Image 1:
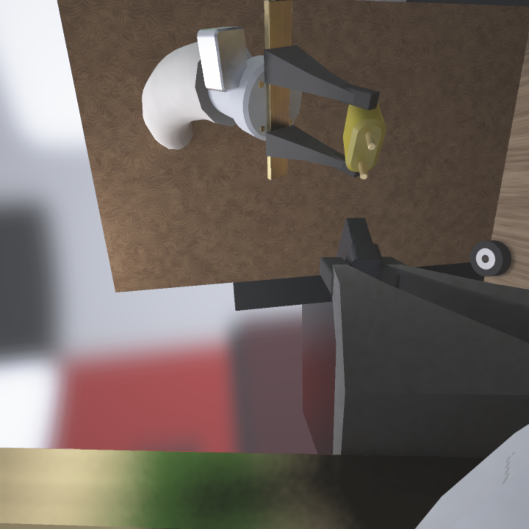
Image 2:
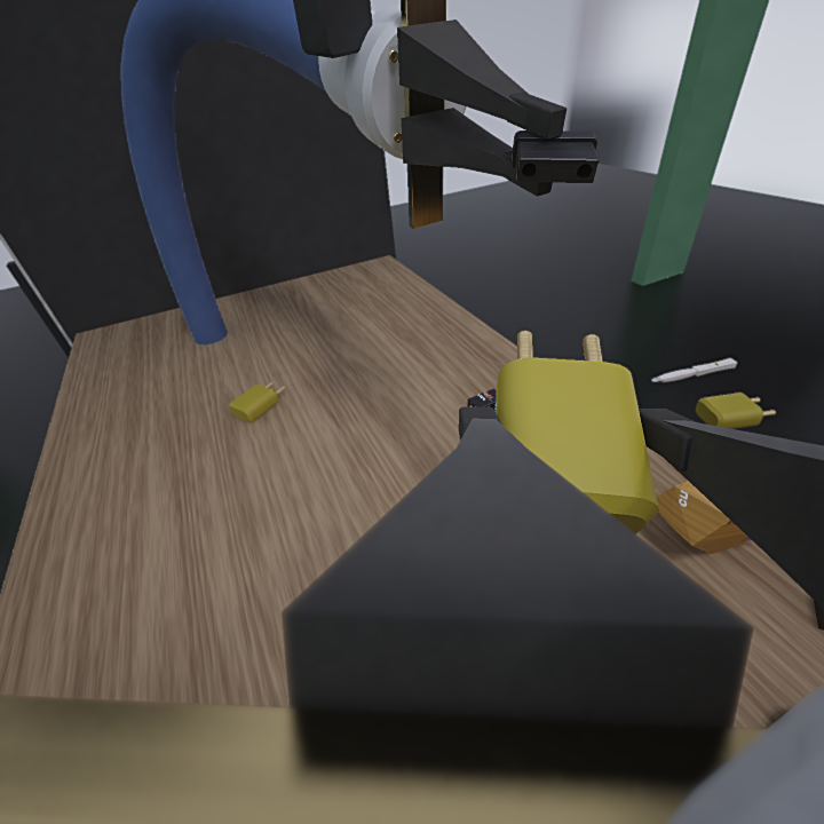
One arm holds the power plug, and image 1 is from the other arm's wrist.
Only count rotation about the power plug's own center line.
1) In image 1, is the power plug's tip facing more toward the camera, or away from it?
Toward

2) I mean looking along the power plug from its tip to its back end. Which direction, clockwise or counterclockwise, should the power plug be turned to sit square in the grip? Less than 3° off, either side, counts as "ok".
ok

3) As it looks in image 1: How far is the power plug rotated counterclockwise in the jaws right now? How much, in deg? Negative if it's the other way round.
-1
